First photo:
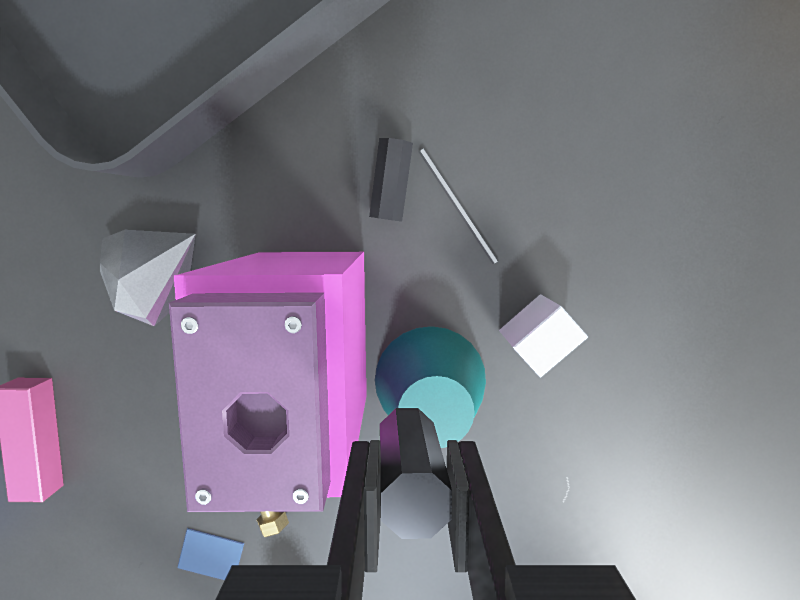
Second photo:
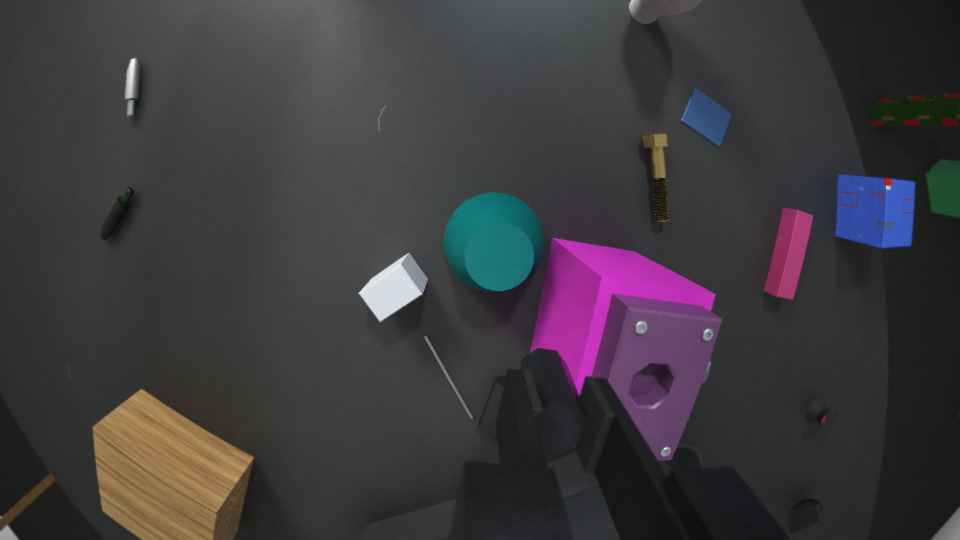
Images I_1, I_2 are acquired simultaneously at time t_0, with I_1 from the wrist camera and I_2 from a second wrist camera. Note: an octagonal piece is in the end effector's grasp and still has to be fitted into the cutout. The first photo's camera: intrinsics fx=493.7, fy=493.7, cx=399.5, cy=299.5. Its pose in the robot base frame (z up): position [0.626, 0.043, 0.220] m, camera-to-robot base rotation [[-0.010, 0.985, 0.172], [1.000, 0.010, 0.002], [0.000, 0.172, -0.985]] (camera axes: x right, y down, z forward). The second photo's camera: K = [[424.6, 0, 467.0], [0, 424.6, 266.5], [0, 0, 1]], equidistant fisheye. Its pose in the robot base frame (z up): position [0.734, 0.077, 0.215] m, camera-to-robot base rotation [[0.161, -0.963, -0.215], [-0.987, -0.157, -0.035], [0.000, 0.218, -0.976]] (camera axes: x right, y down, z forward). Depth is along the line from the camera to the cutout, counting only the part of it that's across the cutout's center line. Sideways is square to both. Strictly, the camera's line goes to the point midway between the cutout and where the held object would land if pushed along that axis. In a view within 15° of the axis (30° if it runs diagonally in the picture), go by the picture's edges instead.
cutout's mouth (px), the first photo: [255, 423]
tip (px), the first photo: [406, 433]
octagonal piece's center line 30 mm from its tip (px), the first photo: [415, 500]
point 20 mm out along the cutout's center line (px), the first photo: [229, 461]
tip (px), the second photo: [542, 369]
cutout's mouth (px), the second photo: [652, 386]
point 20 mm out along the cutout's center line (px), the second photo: [677, 417]
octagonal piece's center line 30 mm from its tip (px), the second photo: [556, 423]
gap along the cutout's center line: 0.5 mm
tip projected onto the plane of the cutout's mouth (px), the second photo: [542, 369]
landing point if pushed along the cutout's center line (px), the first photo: [406, 432]

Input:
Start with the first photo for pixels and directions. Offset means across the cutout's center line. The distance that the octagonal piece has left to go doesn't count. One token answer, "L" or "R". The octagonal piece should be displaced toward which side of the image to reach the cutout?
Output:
L

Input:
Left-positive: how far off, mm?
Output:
-37.9 mm

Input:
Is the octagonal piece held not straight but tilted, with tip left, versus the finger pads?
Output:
yes
